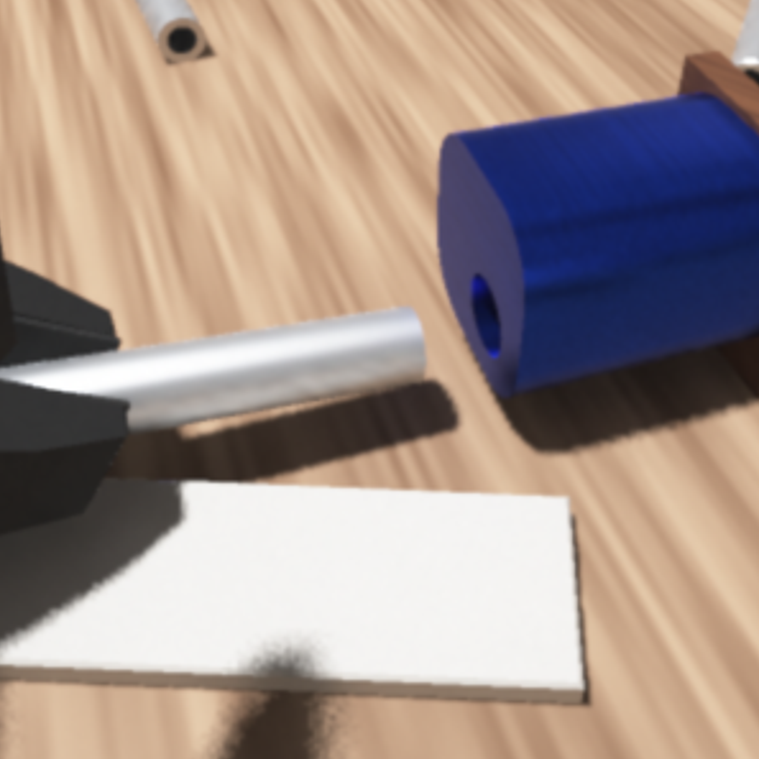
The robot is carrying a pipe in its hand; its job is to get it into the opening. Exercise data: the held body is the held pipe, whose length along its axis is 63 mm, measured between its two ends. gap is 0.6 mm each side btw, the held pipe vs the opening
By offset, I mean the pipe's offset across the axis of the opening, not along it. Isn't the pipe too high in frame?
No
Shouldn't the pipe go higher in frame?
Yes
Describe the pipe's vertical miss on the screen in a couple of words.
Too far down
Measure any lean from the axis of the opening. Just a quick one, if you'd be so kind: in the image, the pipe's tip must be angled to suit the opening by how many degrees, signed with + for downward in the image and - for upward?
-3°
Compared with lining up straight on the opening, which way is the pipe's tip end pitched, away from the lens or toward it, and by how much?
Away from the lens, 3°
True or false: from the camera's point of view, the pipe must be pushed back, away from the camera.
False
